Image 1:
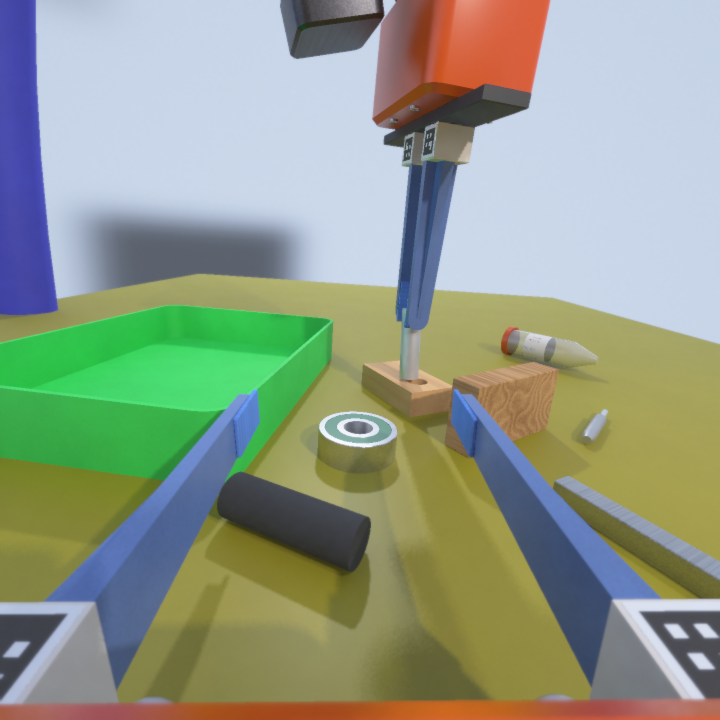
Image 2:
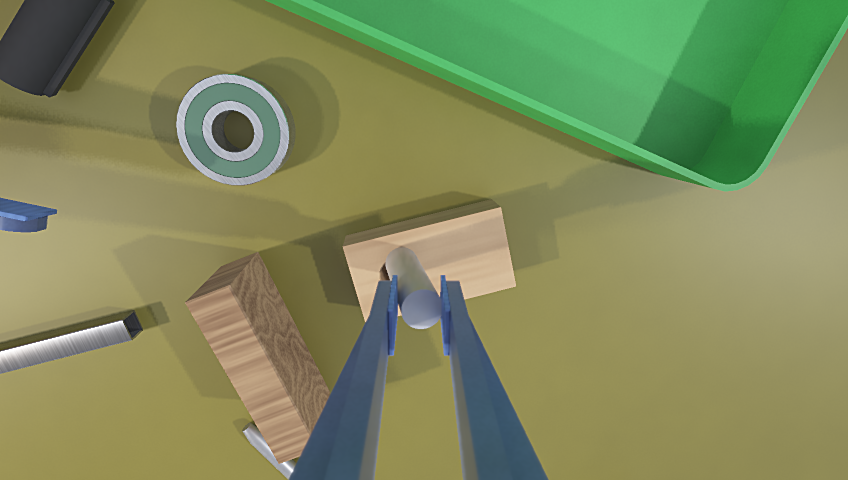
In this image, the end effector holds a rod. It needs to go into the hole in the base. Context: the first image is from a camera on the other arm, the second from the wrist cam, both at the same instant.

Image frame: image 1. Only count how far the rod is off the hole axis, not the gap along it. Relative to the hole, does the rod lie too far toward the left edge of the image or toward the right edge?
It lies too far toward the left edge.
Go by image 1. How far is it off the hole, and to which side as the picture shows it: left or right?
5.8 mm to the left
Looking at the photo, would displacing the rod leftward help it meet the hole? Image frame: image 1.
No
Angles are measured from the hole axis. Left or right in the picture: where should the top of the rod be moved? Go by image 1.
Right
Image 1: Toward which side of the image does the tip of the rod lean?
Right
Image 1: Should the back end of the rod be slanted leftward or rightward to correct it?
It should be slanted rightward.
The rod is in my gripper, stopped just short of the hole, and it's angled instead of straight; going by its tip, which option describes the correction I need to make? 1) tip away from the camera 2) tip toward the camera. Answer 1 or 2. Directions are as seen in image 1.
1
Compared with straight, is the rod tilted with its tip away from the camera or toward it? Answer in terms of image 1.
It's tilted with its tip toward the camera.
